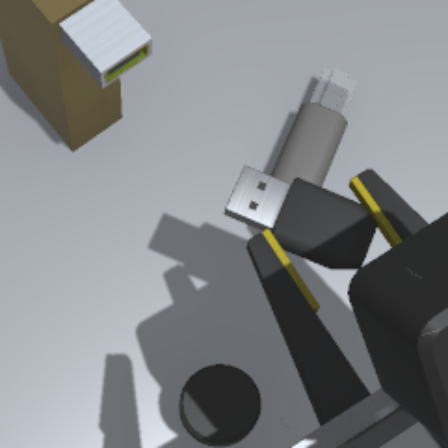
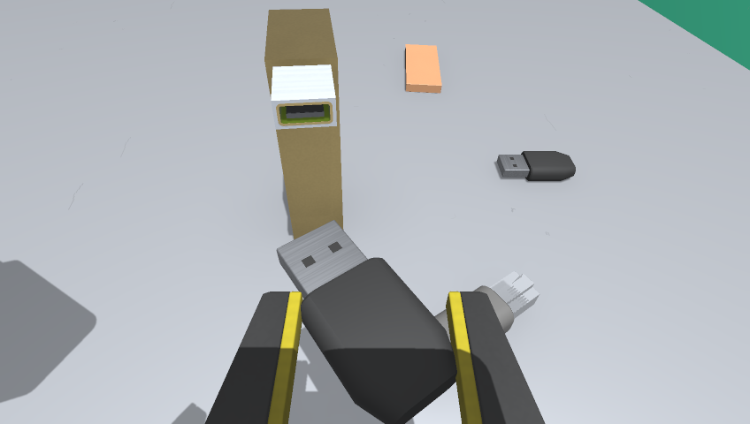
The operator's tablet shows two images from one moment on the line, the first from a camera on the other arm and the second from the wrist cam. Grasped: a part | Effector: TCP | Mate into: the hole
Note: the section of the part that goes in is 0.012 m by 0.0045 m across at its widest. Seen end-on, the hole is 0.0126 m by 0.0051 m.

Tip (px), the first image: [234, 189]
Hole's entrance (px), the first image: [127, 63]
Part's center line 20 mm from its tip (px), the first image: [312, 222]
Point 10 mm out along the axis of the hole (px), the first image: [151, 91]
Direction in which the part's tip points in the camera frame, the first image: [-0.91, -0.38, 0.16]
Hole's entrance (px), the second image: [305, 113]
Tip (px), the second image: [307, 240]
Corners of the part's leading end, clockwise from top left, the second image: [275, 248], [334, 218], [335, 233], [279, 263]
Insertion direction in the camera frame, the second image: [-0.14, -0.71, 0.69]
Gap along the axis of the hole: 42.3 mm
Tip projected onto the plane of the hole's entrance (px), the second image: [301, 114]
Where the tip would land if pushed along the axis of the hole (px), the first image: [124, 65]
